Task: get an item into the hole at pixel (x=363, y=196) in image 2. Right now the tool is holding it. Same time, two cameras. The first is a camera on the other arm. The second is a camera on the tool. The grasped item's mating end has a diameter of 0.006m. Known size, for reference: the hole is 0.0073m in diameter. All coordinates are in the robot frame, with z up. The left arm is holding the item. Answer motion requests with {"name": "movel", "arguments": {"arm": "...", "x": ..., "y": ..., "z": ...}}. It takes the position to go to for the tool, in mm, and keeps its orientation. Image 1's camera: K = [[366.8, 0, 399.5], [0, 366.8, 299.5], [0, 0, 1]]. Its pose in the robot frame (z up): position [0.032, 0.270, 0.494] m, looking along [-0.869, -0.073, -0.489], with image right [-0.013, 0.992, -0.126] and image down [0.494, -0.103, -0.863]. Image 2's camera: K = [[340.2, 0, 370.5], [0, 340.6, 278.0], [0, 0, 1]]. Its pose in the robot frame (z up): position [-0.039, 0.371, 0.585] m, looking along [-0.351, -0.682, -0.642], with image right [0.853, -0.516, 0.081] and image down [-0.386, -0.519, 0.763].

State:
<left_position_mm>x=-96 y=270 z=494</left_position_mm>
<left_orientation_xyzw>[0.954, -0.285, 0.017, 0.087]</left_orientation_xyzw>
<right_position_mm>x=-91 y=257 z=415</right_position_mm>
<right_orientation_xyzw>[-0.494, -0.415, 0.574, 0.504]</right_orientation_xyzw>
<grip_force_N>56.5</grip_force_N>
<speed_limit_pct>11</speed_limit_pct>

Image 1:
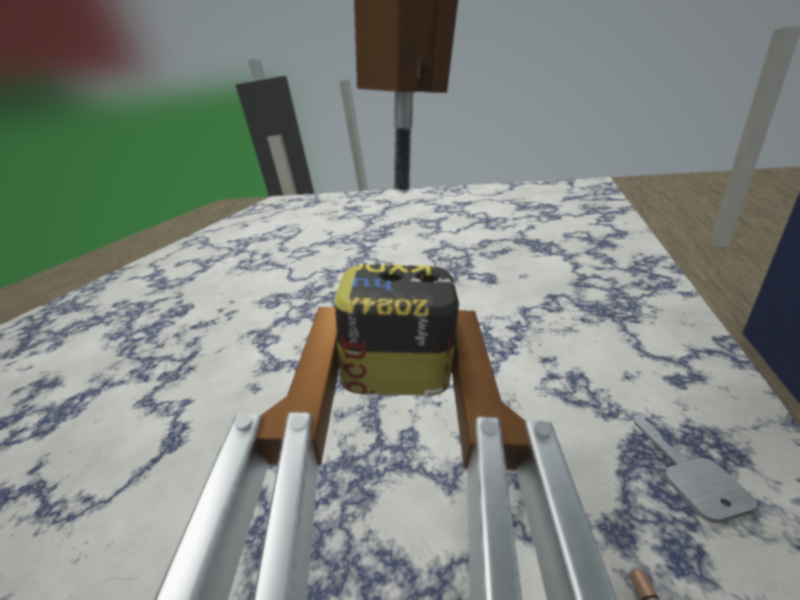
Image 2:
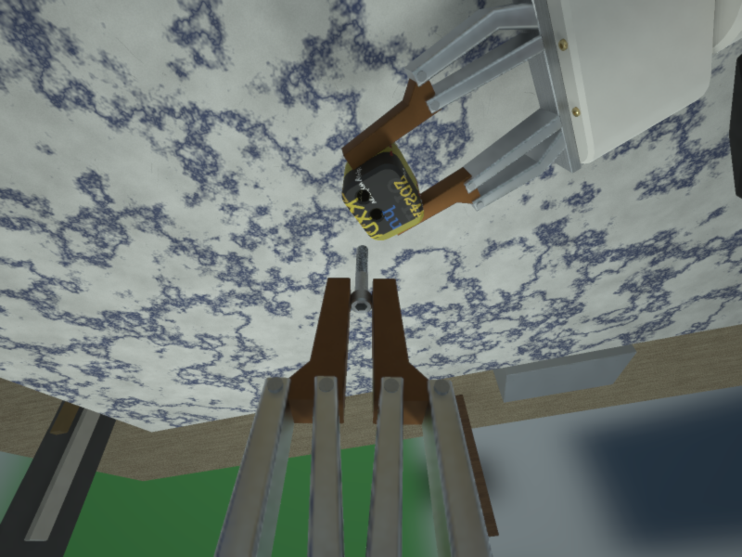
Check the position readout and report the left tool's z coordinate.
494
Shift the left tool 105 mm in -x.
{"name": "movel", "arguments": {"arm": "left", "x": -201, "y": 270, "z": 494}}
